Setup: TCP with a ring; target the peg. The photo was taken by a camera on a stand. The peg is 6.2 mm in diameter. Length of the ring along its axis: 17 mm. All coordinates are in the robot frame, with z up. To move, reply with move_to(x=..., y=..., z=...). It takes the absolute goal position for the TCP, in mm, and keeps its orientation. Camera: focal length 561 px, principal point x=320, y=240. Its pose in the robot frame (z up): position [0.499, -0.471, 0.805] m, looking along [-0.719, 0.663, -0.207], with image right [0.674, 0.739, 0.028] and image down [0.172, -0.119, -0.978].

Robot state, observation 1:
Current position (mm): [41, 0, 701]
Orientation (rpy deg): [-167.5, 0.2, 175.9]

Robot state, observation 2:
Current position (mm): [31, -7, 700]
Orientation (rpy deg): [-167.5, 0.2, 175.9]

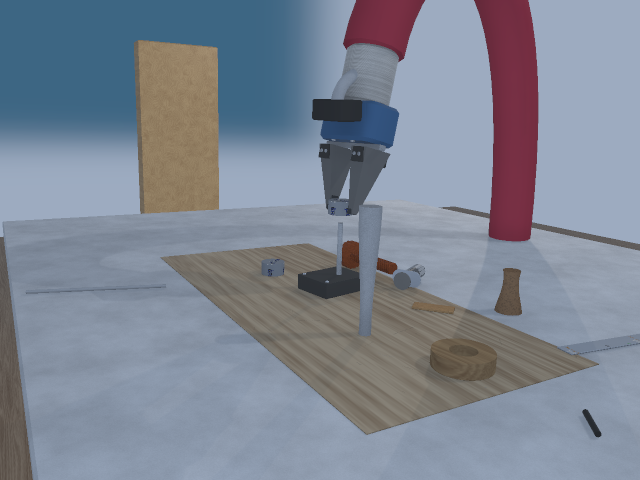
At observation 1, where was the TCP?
[41, 0, 701]

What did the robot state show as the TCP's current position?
[31, -7, 700]

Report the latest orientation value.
[-167.5, 0.2, 175.9]
